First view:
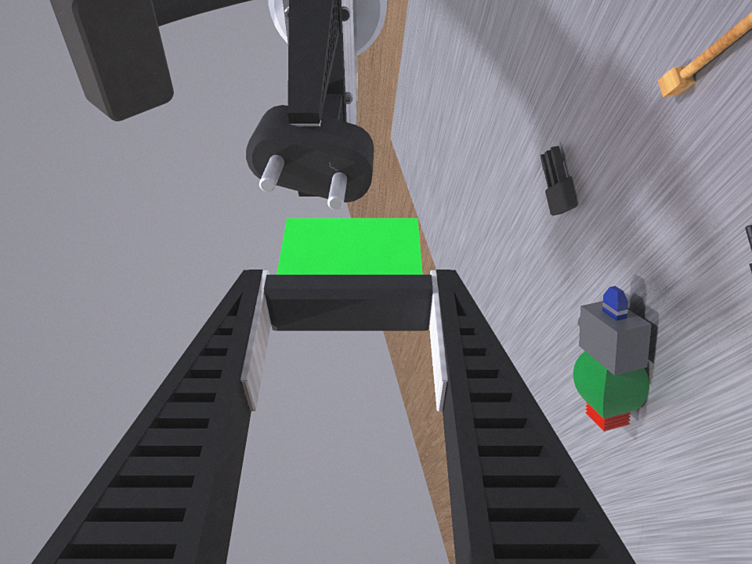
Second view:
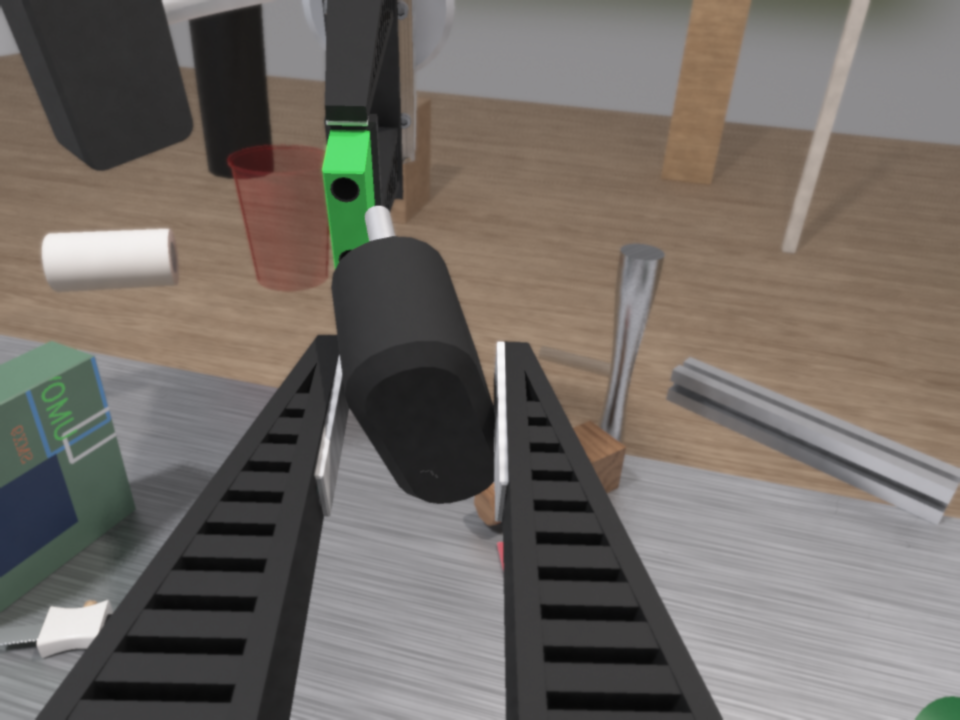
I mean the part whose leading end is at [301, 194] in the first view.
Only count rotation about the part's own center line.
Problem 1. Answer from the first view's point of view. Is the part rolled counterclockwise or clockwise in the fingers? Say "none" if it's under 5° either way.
Clockwise
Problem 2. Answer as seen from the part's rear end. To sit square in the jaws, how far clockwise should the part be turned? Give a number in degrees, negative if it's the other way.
15.8
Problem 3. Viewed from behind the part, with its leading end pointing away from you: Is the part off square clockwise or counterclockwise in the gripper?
Counterclockwise
